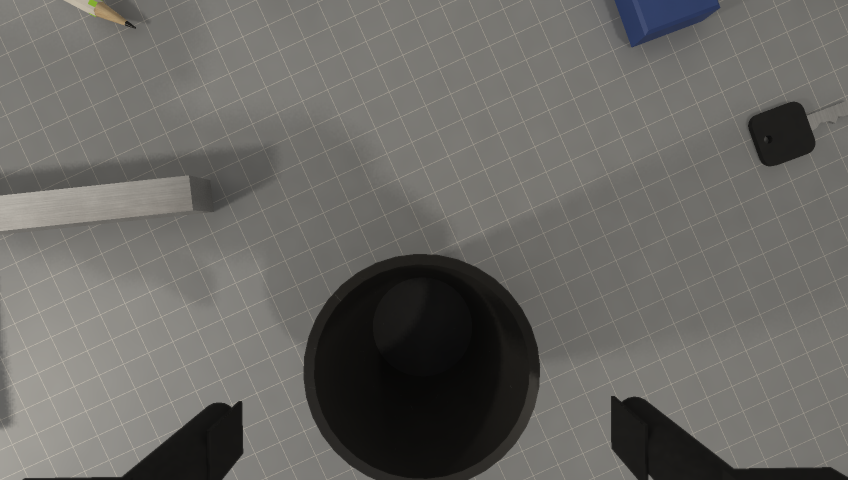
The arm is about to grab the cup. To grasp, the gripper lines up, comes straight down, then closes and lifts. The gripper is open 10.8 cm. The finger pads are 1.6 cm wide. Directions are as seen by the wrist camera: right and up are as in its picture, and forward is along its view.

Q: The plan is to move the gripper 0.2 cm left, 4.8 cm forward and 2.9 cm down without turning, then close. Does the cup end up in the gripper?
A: No

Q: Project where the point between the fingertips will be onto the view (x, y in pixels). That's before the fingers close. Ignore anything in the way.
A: (421, 457)

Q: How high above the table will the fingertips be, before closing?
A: 5.5 cm
